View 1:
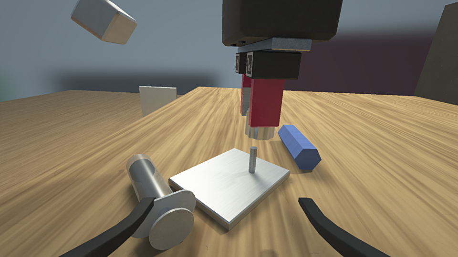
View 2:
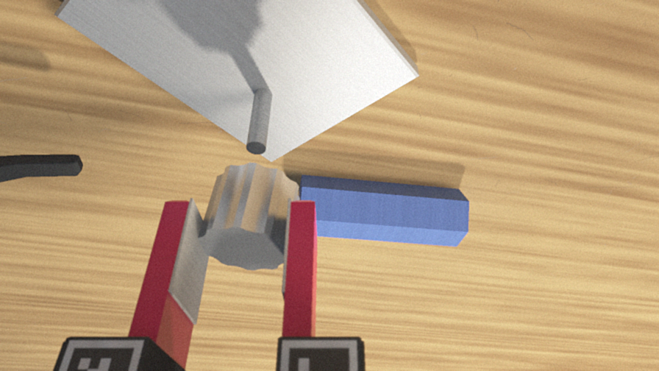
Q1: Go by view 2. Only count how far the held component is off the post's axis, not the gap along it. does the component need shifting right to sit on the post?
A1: no
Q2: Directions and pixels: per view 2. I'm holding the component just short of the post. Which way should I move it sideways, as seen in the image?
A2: Left.
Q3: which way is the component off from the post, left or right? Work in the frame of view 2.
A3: right
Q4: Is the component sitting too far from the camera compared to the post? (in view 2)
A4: Yes
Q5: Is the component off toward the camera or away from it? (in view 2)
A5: away
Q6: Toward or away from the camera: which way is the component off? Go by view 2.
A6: Away from the camera
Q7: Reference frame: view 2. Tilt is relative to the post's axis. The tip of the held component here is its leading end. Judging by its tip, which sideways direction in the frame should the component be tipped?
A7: Left
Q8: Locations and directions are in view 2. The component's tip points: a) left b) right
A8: b
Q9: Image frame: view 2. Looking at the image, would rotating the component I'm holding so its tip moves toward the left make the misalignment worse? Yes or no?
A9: No
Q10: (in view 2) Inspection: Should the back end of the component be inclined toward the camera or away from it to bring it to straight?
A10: The back end should be inclined 1.8° toward the camera.
